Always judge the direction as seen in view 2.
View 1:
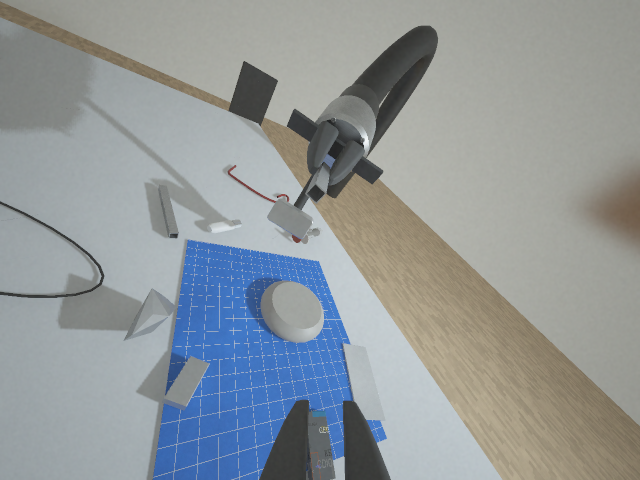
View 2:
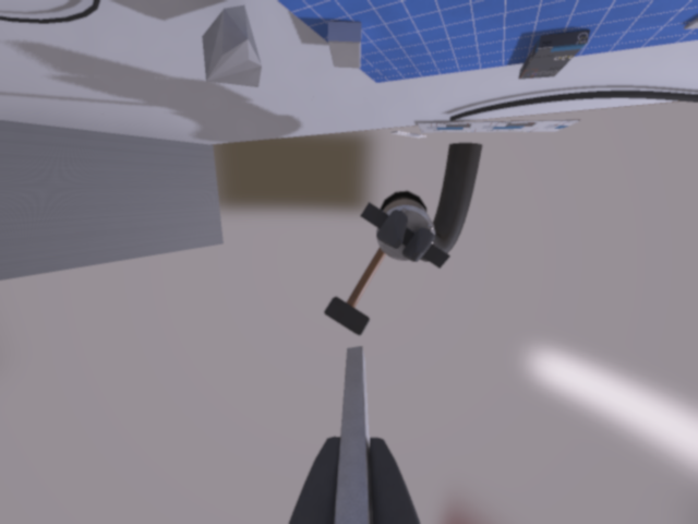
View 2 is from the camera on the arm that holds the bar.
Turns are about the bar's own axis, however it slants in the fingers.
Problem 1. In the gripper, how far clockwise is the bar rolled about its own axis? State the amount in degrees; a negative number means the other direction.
-11
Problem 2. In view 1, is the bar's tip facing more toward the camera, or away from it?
toward
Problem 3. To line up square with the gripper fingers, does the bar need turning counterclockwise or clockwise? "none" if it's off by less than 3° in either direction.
clockwise
